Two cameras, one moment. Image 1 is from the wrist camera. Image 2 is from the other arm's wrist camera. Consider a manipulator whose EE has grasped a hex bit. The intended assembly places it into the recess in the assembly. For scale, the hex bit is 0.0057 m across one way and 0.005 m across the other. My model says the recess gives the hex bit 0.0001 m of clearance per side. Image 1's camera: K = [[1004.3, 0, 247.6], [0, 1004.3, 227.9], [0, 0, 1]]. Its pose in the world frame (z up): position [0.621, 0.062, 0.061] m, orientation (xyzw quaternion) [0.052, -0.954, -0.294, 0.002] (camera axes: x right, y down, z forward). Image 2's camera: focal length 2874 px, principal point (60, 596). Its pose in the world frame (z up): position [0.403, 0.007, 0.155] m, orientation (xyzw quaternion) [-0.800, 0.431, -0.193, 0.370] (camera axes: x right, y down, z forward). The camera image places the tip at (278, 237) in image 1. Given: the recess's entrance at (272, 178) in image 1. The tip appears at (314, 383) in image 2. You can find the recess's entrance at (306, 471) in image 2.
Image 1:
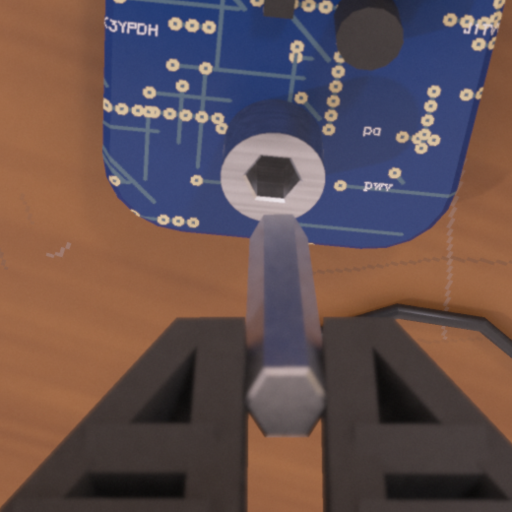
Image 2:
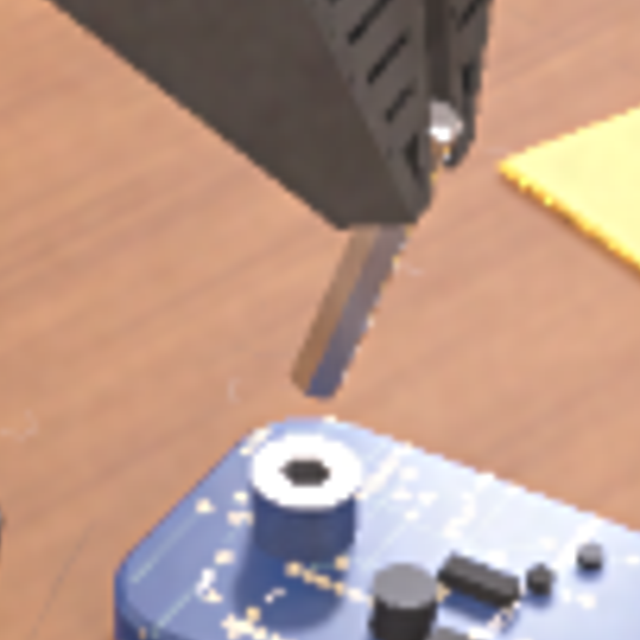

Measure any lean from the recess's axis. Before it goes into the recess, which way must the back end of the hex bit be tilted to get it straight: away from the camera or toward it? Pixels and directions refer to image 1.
The back end must be tilted 17° away from the camera.
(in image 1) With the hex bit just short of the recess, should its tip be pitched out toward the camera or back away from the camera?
Out toward the camera
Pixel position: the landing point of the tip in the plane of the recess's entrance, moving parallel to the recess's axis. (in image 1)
(278, 174)
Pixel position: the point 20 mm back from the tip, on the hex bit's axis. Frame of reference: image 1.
(282, 312)
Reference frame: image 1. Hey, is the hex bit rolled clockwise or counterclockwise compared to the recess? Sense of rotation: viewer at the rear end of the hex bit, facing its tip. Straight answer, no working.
Counterclockwise
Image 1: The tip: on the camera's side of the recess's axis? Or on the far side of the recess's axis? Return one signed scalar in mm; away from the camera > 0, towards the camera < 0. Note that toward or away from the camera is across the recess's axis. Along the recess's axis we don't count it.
-0.5
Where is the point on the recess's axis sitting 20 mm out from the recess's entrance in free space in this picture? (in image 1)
(271, 291)
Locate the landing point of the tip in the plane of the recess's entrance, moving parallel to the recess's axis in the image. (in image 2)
(308, 476)
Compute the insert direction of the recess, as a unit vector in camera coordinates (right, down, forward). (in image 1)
[0.03, -0.56, 0.83]
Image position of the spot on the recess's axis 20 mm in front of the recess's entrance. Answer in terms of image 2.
(315, 313)
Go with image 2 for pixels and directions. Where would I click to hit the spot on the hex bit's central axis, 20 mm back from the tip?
(378, 241)
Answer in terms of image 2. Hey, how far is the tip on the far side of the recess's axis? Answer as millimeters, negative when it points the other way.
-0.8
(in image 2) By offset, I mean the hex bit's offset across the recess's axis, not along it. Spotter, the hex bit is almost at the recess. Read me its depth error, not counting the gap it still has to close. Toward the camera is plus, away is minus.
+0.8 mm
